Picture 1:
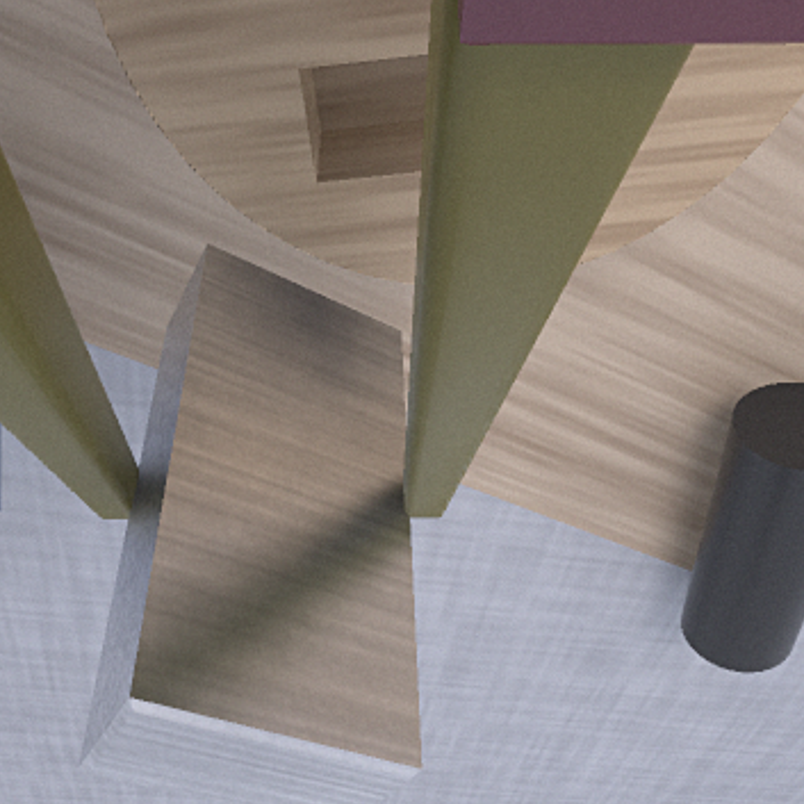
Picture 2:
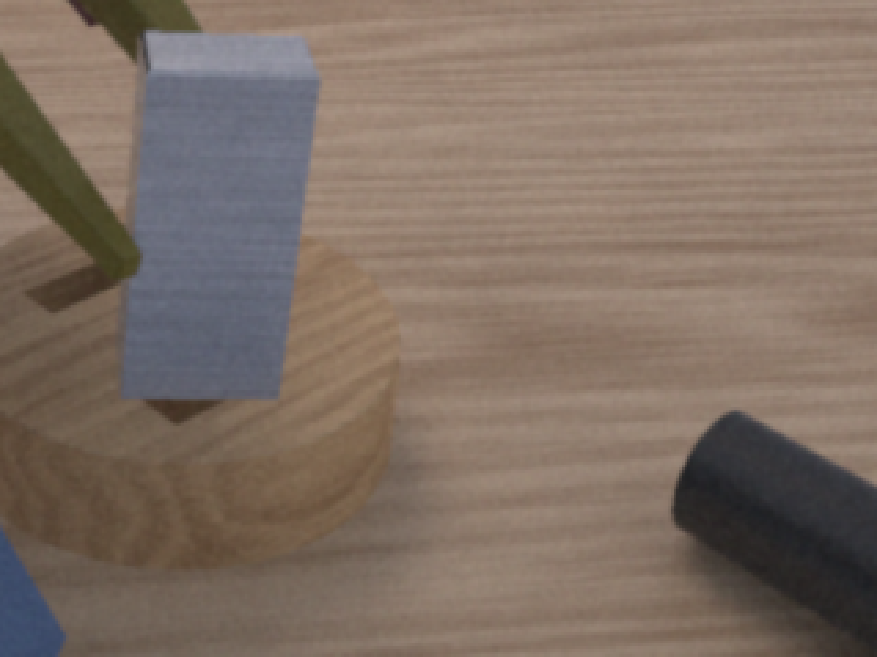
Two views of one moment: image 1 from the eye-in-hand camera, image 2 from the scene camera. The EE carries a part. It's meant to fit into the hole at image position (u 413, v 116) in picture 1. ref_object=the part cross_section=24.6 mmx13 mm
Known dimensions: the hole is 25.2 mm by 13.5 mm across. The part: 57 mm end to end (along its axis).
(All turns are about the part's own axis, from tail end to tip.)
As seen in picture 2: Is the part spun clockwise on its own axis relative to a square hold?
yes
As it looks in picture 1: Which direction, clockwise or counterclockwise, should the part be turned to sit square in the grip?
counterclockwise
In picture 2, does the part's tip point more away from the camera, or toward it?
away
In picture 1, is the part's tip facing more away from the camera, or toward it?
away
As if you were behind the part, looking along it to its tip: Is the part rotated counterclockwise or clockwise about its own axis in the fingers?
clockwise
